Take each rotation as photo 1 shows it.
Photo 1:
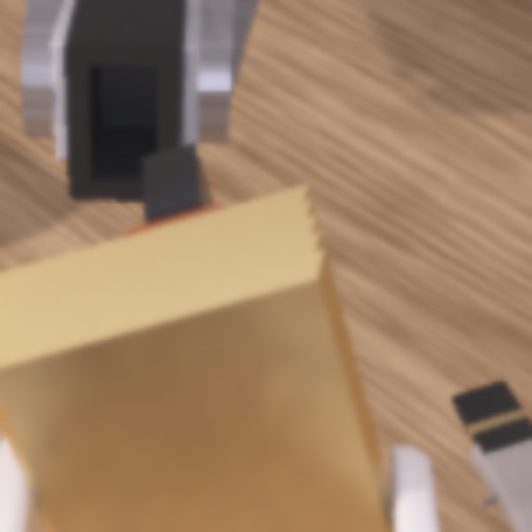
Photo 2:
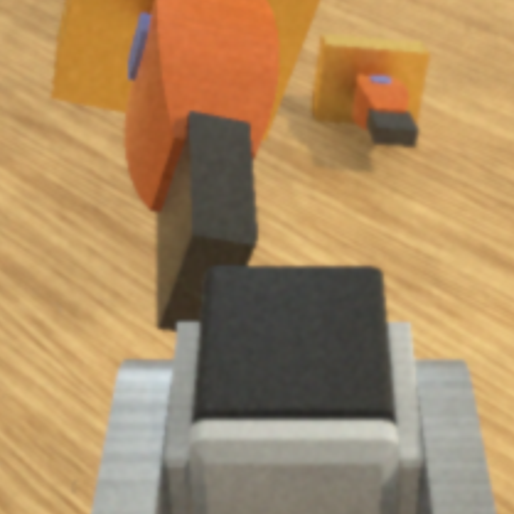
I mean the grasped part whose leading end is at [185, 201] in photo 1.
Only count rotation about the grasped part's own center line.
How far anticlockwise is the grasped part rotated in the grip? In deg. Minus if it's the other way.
18
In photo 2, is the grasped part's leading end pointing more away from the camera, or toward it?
Toward
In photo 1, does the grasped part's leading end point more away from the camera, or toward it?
Away
